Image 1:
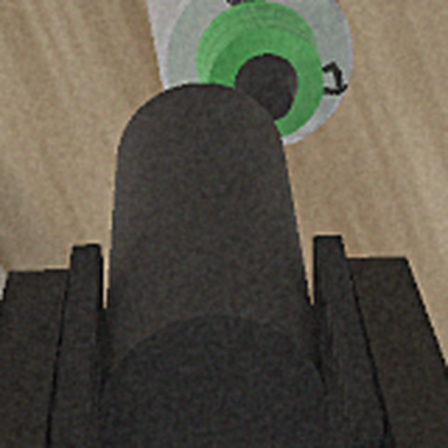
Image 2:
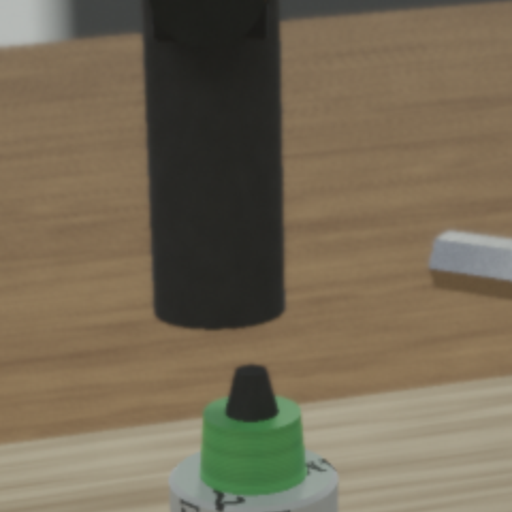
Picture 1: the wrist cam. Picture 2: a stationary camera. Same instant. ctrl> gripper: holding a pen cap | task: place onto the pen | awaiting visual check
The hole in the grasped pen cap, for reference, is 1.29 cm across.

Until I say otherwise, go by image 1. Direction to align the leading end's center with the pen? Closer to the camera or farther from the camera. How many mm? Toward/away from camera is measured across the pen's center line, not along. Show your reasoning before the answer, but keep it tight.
Image 1: leading end at [200, 161], pen at [272, 101]
Image 2: leading end at [219, 312], pen at [251, 370]
Let g be the gap along the axis, d the offset away from image 1's camera, and s the offset to the right in image 1
s ≈ -7.9 mm
In image 1 it looks 2.8 mm out along the axis: 0.34 g + 0.94 d + 0.06 s = 2.8
In image 2 it looks 6.8 mm out along the axis: 0.93 g - 0.07 d - 0.35 s = 6.8
Solving: g = 4.5 mm, d = 1.9 mm
=> Closer, 1.9 mm
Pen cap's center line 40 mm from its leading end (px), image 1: [211, 366]
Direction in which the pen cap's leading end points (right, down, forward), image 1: [-0.07, -0.19, 0.98]
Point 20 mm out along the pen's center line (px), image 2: [247, 199]
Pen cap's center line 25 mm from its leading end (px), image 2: [213, 97]
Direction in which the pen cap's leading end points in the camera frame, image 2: [0.04, 0.95, 0.32]
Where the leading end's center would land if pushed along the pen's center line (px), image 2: [220, 348]
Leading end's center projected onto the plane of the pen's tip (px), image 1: [197, 144]
